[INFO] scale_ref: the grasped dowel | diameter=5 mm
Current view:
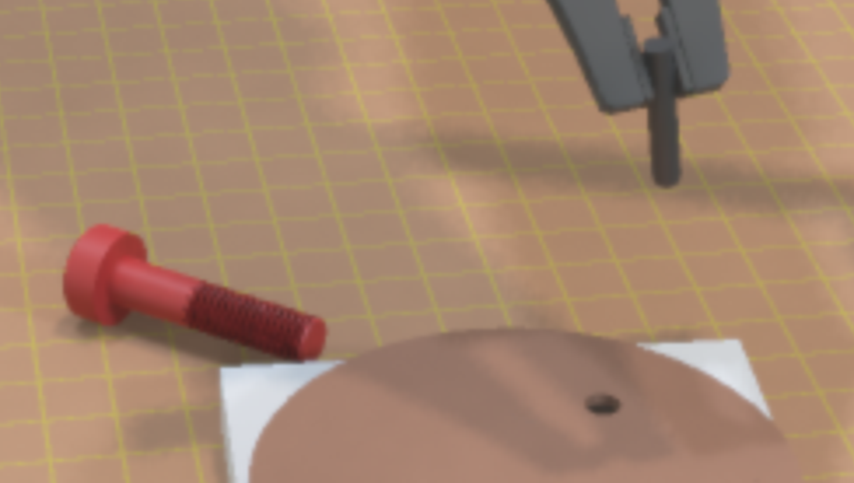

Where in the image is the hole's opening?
(602, 404)
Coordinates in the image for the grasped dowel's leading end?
(667, 185)
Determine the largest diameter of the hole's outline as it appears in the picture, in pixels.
38
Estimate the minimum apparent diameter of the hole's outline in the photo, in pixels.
21
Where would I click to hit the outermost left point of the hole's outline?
(583, 402)
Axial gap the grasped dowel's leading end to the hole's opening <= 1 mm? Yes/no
no
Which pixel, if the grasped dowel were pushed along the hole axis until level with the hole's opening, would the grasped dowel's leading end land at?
(646, 415)
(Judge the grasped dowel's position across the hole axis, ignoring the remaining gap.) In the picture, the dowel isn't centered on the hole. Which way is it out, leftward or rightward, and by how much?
Rightward, 8 mm
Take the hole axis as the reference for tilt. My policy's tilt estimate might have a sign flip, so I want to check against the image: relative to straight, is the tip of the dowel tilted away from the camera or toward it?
The tip is tilted away from the camera.
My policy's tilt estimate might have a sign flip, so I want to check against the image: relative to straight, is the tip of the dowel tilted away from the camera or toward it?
The tip is tilted away from the camera.
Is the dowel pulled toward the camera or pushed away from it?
pulled
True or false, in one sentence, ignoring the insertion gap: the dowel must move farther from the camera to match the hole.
True, it must move farther from the camera.
